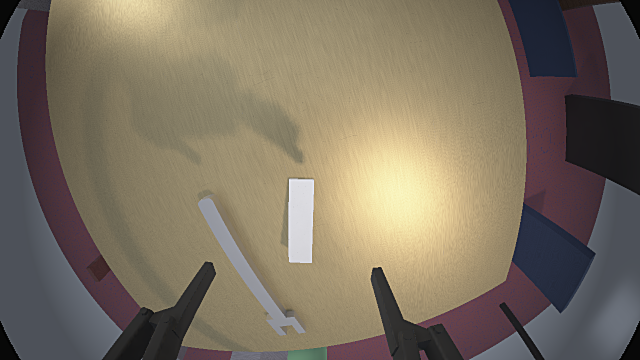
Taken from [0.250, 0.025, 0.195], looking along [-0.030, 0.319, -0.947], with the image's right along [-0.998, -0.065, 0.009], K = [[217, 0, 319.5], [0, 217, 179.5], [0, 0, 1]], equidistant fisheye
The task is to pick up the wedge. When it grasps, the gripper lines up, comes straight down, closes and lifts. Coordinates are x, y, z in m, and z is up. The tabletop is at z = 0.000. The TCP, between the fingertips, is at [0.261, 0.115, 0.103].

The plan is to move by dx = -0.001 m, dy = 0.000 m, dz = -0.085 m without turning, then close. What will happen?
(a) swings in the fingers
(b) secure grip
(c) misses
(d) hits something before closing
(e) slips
c

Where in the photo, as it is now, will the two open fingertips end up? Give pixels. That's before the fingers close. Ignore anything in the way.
[251, 208] and [353, 209]

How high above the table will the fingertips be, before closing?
0.017 m

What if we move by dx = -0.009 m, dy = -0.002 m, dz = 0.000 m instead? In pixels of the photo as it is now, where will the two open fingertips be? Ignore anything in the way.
[226, 268] and [386, 271]

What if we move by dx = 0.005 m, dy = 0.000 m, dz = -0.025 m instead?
[221, 244] and [356, 248]

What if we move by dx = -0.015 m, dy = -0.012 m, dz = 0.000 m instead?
[233, 257] and [399, 257]

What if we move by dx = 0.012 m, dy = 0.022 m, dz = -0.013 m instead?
[212, 277] and [344, 284]

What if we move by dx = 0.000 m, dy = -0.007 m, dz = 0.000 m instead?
[212, 259] and [373, 264]

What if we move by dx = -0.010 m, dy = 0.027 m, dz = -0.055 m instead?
[253, 251] and [363, 252]

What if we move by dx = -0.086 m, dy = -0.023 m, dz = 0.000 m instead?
[361, 251] and [492, 236]

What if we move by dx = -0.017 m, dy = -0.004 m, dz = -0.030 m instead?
[250, 239] and [386, 239]
